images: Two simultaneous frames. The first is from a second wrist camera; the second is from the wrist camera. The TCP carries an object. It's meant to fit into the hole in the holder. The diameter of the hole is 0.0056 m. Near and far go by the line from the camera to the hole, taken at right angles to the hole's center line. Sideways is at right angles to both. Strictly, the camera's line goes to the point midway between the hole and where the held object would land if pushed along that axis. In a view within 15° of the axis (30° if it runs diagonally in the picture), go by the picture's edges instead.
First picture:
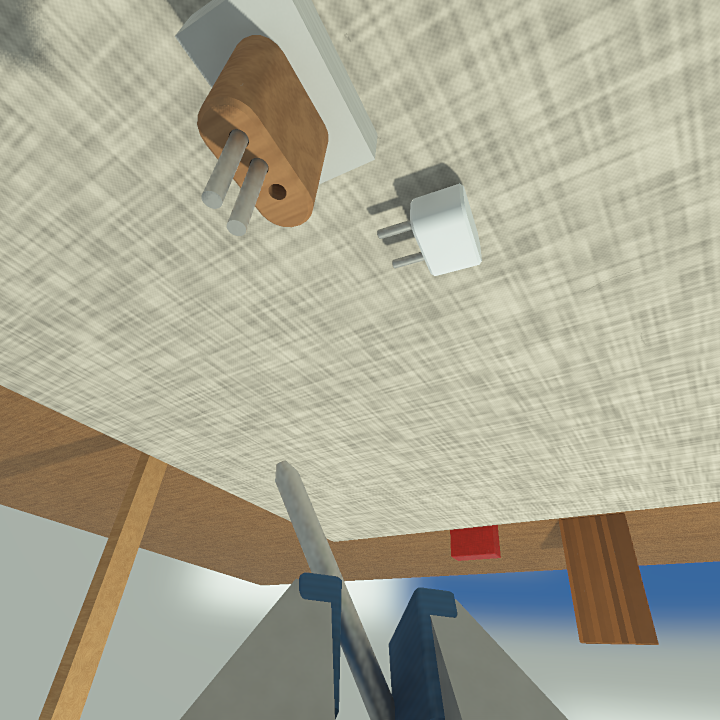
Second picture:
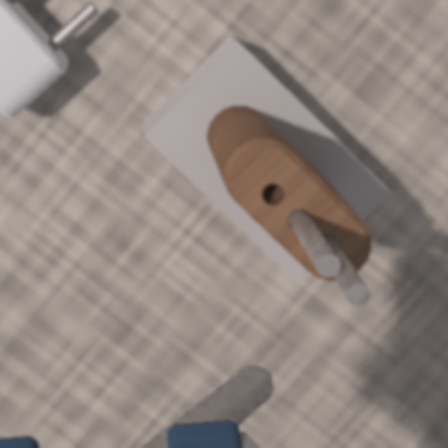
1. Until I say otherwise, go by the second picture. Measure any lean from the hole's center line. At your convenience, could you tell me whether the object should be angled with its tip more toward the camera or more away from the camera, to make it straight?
Toward
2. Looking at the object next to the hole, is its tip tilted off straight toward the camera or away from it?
Its tip is tilted off away from the camera.
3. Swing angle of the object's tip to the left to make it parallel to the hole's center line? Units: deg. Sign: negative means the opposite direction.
27
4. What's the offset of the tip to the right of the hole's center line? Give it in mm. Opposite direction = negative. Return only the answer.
-14.6
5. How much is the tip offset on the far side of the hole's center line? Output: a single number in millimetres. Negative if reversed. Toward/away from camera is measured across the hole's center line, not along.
-7.8
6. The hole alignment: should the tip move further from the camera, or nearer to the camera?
Further
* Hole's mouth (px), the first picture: (277, 191)
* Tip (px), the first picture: (281, 462)
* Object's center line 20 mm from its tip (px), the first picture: (320, 557)
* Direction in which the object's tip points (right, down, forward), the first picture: [-0.43, -0.86, 0.29]
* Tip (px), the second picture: (265, 375)
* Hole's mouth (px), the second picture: (272, 194)
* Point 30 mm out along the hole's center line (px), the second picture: (299, 239)
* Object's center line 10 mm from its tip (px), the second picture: (233, 402)
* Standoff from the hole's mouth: 84.3 mm
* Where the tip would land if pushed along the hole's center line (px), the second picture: (204, 190)
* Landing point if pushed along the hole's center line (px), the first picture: (329, 211)
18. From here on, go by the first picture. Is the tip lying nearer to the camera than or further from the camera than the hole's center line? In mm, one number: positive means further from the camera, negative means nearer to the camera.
1.1
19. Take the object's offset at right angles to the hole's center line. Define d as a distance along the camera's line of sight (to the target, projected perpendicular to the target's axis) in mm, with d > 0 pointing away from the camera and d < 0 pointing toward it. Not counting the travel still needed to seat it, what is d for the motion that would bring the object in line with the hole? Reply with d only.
-1.1
